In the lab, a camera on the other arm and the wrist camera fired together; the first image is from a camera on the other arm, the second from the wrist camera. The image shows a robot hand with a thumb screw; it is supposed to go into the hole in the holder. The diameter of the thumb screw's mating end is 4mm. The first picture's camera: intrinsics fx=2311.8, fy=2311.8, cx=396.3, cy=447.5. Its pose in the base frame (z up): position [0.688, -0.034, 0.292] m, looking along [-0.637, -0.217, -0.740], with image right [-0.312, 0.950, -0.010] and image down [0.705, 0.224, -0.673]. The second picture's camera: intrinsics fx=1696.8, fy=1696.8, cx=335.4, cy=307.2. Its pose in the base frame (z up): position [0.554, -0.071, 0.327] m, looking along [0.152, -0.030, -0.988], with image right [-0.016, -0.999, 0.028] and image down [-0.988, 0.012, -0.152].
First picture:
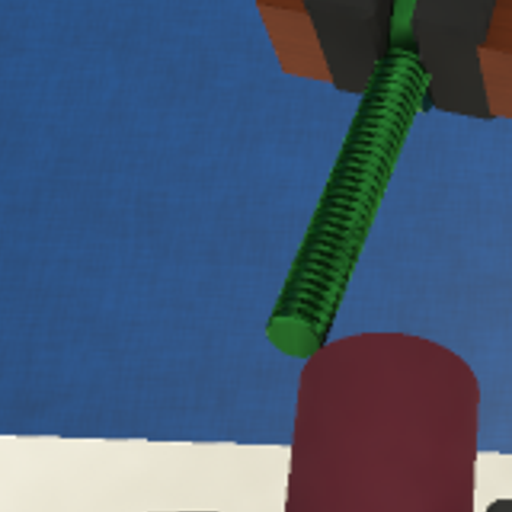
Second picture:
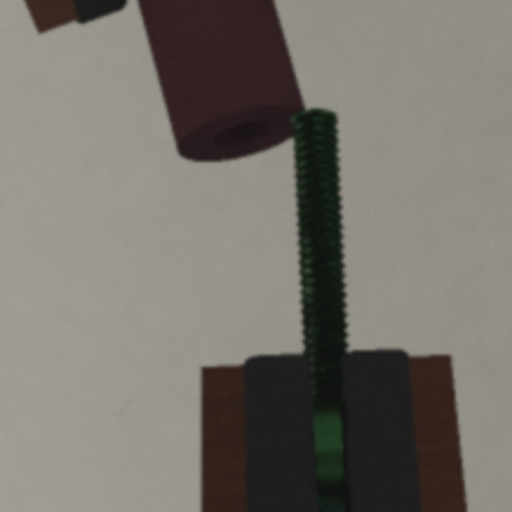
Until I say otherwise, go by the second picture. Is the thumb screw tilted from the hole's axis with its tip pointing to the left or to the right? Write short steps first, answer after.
Tip at (314,116)
30 mm back along its center line: (331,468)
If it were straight, that would be at (413,455)
The difference has a component of 81.7 px to the left
At about 12.49 px/mm, that's 81.7 / 12.49 = 6.5 mm
Its back end leans asin(6.5 / 30) = 13° that way, so its tip points to the right
Final answer: right
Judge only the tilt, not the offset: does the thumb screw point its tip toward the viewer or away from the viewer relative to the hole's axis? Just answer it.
away
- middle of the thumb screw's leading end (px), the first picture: (293,339)
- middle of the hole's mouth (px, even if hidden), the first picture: (389,389)
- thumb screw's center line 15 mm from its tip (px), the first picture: (361,172)
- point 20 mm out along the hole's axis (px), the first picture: (408,164)
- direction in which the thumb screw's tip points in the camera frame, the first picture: [-0.28, 0.78, -0.56]
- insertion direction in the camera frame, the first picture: [-0.06, 0.80, -0.60]
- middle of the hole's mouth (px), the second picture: (243,134)
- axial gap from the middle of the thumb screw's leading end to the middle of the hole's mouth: 1.2 mm
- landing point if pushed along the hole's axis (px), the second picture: (311,103)
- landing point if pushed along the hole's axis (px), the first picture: (291,354)
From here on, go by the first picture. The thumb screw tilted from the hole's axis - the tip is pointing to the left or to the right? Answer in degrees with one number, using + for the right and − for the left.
-13
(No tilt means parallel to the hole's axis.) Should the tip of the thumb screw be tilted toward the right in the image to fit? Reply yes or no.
yes
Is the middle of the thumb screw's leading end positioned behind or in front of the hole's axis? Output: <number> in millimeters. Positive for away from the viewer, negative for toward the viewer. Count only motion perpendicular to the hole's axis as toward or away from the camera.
-2.7
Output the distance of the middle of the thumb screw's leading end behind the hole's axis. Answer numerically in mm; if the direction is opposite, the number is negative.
-2.7
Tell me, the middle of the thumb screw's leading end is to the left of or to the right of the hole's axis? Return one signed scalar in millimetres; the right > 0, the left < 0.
-6.4
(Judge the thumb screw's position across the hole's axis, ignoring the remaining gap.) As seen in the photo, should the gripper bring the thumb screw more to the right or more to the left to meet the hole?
It should bring it more to the right.
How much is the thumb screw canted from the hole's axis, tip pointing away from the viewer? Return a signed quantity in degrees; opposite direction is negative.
2
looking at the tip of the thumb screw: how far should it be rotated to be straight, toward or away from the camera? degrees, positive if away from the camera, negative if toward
-2°
